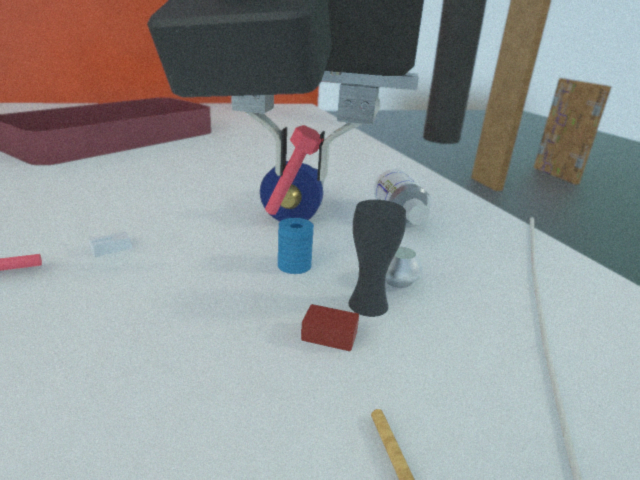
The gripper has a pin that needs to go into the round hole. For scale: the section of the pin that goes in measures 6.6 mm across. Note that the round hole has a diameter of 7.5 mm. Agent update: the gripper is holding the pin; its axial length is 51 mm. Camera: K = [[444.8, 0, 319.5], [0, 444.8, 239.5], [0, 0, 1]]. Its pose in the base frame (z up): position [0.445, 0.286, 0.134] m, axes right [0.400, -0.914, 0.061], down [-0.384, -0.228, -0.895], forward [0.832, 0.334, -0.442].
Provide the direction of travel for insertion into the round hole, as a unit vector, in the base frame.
[0.00, 0.00, -1.00]
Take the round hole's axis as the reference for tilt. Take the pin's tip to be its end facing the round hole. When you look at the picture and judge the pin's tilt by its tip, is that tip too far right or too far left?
The tip is too far left.
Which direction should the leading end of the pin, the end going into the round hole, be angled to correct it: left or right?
right
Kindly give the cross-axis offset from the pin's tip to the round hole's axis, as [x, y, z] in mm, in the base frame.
[11.0, -10.7, 0.0]
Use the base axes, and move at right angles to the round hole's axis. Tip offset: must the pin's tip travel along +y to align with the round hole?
No
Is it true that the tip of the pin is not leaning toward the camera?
Yes
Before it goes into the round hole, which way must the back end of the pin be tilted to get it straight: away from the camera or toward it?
The back end must be tilted 13° away from the camera.
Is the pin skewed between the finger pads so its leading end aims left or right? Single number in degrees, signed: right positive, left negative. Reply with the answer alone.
-24
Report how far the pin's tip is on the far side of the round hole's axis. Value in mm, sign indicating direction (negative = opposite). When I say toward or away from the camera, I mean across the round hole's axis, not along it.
-4.9
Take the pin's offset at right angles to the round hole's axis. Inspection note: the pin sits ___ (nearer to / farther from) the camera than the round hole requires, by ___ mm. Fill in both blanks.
Nearer to, 4.9 mm
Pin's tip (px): (270, 210)
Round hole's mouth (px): (296, 224)
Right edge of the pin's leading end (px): (276, 212)
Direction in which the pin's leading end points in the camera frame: [-0.44, 0.71, 0.55]
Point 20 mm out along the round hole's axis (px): (297, 192)
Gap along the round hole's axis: 10.4 mm
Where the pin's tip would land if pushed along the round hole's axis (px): (270, 227)
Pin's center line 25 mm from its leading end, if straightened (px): (271, 167)
